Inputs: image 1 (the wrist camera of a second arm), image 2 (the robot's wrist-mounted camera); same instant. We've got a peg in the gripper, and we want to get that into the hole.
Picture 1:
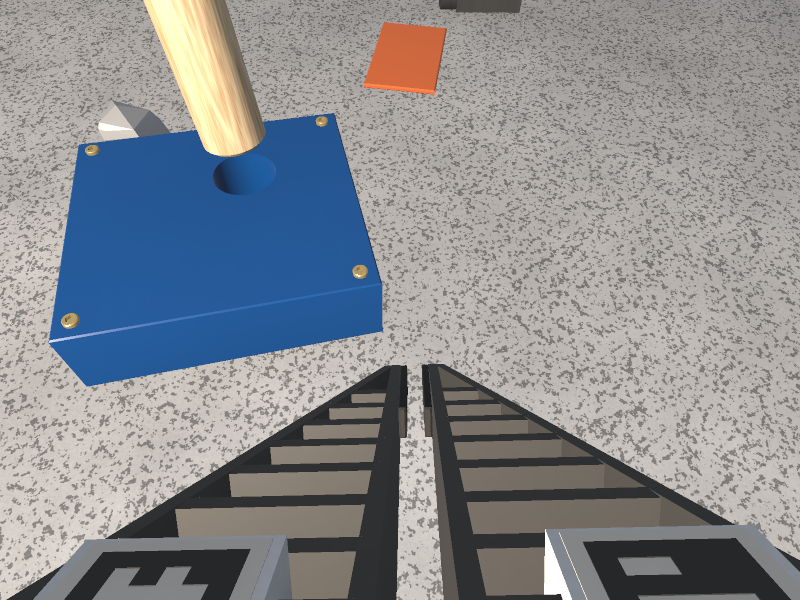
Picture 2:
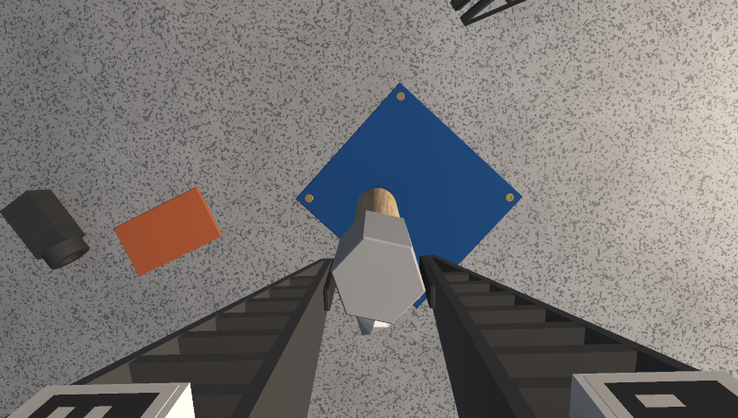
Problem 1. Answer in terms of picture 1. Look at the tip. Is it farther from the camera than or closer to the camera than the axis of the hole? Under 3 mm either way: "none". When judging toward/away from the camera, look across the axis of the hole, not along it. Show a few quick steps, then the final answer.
Tip at [236, 141], hole at [244, 173]
Gap along the axis ≈ 13.2 mm
Pushed straight in, it lands at [244, 173]
Its miss has a component of 0.4 px farther from the camera
Scale that way ≈ 1.92 px/mm
Offset = 0.4 / 1.92 = 0.2 mm
Final answer: none

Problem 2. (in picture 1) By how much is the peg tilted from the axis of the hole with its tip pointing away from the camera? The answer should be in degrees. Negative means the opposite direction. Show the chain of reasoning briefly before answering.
If it were straight, the peg would be seen about 54° from end-on
It's seen about 60° from end-on
Its tail end leans 60 - 54 = 6° farther from the camera, so its tip points closer to the camera
Final answer: -6
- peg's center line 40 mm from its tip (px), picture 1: [190, 14]
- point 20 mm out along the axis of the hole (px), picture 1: [231, 124]
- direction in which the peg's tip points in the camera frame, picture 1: [0.09, 0.66, 0.75]
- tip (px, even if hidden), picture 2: [377, 206]
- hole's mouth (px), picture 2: [377, 204]
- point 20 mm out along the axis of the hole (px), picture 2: [377, 207]
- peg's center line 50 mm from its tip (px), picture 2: [377, 231]
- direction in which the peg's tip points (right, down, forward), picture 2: [0.02, -0.21, 0.98]
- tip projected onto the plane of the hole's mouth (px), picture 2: [377, 204]

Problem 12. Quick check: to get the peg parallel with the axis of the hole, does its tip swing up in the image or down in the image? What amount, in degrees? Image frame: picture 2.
down, 8°
